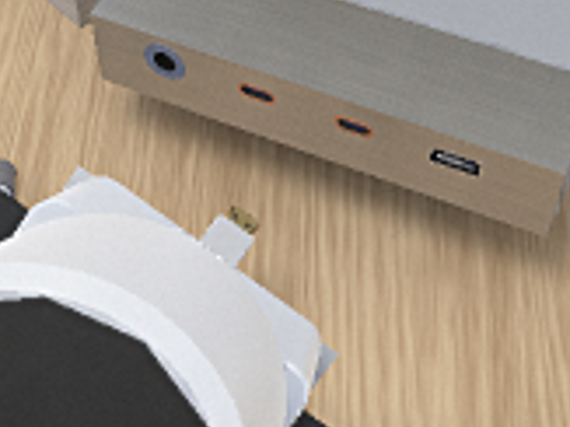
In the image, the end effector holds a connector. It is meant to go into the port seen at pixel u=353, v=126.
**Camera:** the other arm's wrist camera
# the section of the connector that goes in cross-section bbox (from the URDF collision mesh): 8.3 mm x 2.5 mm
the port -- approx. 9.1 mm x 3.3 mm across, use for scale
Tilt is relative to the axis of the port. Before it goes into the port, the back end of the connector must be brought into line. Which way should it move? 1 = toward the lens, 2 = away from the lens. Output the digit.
2

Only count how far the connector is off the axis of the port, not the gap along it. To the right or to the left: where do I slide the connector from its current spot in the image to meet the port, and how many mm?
To the right, 11.8 mm

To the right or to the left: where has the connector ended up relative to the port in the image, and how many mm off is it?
To the left, 11.8 mm

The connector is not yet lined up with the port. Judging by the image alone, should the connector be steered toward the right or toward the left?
Toward the right

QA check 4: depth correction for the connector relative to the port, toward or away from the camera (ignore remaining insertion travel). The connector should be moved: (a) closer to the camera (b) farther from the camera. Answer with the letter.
a
